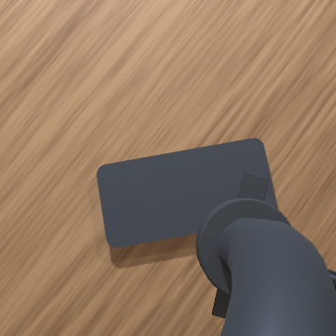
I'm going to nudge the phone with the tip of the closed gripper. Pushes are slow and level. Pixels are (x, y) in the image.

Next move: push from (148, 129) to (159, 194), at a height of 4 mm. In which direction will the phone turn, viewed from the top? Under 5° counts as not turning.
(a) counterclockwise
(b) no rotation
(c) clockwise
a

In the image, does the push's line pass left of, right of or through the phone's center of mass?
Left of it

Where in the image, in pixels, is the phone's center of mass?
(186, 191)

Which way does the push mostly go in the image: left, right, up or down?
down
